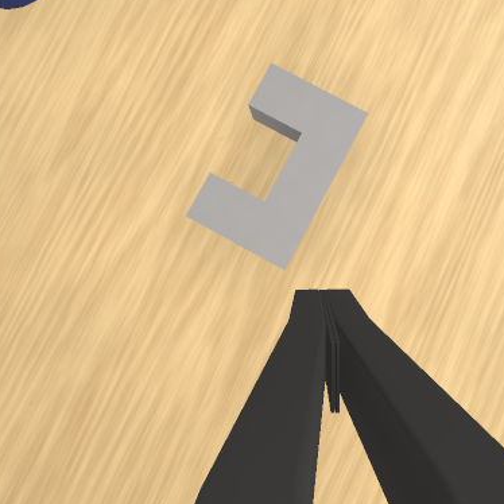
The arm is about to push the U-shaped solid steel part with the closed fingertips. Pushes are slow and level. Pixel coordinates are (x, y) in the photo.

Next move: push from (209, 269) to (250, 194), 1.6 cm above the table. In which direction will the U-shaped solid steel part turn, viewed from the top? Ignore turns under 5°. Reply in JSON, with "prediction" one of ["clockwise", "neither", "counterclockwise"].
{"prediction": "clockwise"}
